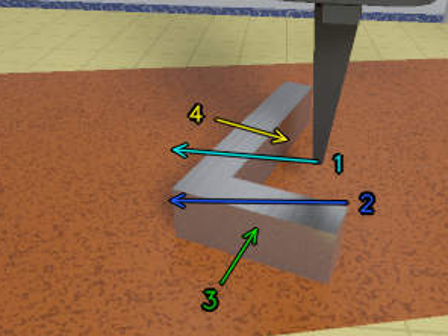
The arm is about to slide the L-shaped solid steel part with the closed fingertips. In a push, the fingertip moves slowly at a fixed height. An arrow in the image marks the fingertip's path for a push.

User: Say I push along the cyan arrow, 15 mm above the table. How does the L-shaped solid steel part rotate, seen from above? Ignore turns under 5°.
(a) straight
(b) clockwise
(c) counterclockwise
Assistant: c
